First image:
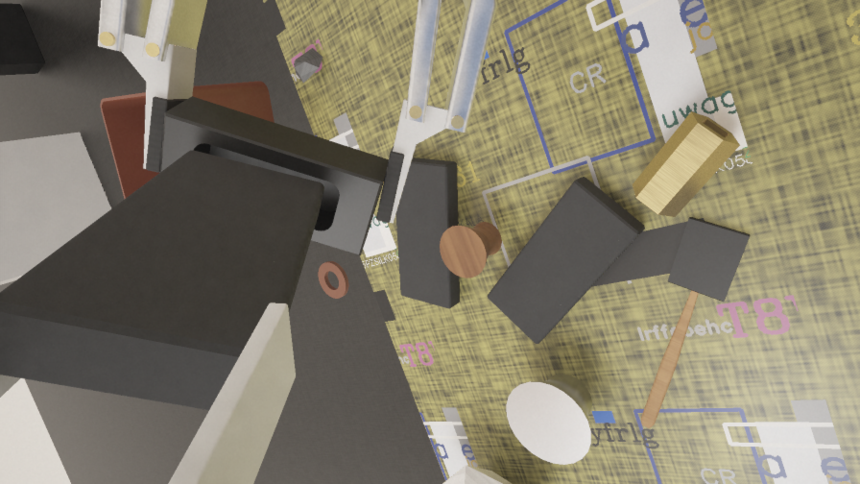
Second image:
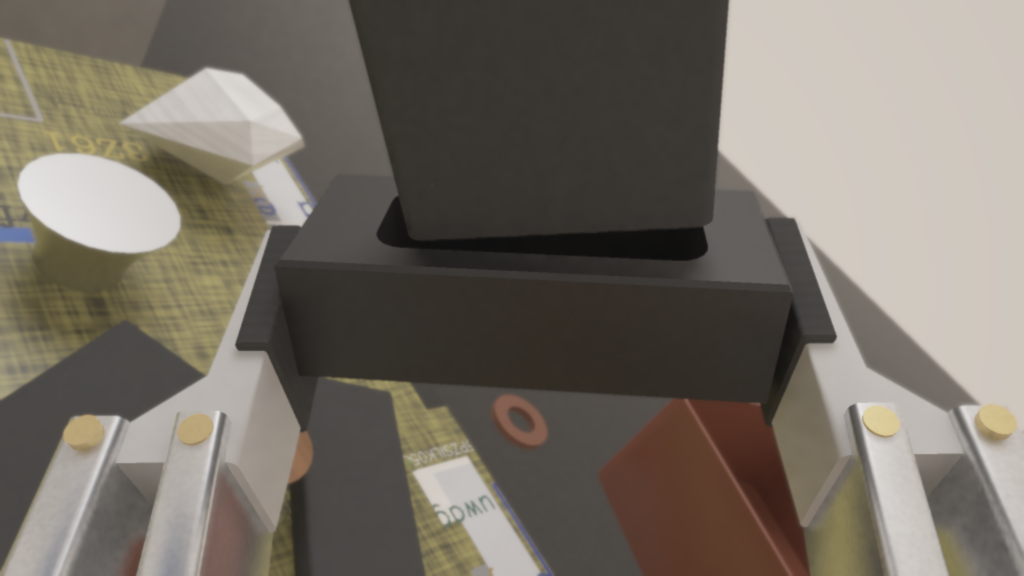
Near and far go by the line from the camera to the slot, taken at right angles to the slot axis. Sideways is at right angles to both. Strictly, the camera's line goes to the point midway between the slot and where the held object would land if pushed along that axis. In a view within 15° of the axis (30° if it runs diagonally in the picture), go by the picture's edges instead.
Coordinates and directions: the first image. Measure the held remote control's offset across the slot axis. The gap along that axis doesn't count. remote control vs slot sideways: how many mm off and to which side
3.2 mm, left
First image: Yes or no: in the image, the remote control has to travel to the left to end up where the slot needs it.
No
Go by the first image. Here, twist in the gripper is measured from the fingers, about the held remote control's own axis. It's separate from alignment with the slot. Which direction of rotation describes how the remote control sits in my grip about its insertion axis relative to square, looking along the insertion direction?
Clockwise
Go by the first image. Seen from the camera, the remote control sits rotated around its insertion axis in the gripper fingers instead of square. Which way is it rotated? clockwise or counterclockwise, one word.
clockwise
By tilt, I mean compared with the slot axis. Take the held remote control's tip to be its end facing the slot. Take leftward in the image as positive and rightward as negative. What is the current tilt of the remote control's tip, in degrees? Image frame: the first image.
1.7°
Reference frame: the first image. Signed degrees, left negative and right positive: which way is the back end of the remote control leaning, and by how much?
+1.7°
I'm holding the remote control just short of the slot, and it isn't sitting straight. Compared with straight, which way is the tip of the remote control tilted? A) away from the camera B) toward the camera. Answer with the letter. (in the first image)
A
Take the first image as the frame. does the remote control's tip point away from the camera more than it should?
yes
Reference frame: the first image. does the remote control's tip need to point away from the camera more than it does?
no
